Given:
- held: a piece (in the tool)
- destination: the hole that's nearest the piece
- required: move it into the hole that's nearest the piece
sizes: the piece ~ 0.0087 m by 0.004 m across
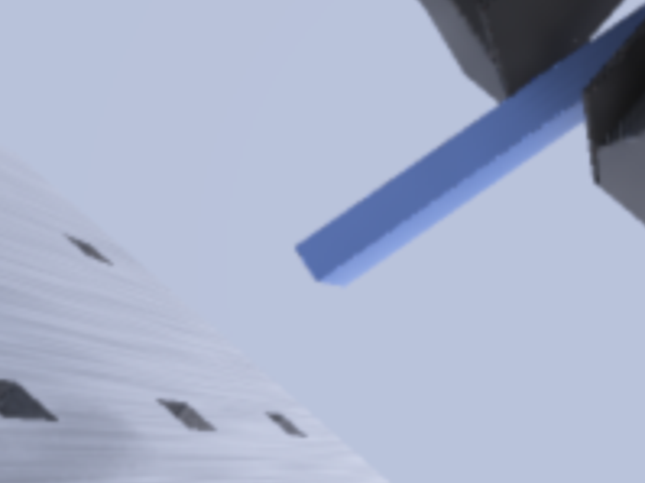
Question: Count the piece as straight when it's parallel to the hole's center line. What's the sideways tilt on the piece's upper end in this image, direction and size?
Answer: Right, 14°
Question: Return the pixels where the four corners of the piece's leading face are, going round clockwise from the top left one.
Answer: (292, 246), (321, 254), (343, 288), (316, 283)
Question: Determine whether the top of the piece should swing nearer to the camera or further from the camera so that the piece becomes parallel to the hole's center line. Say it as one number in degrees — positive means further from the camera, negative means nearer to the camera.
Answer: 10
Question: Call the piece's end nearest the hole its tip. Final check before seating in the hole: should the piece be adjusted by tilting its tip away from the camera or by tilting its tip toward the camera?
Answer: It should be adjusted by tilting its tip 10° toward the camera.
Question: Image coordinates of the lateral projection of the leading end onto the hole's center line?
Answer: (318, 266)
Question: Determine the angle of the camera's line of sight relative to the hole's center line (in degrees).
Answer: 80
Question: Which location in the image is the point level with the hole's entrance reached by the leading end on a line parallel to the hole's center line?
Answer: (185, 419)
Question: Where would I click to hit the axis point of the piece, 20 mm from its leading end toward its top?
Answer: (495, 145)
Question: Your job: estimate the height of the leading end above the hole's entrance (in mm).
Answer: 18.3
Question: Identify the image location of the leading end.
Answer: (319, 268)
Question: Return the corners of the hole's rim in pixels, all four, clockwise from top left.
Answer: (154, 398), (186, 402), (218, 431), (189, 429)
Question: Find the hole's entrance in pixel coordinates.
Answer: (187, 415)
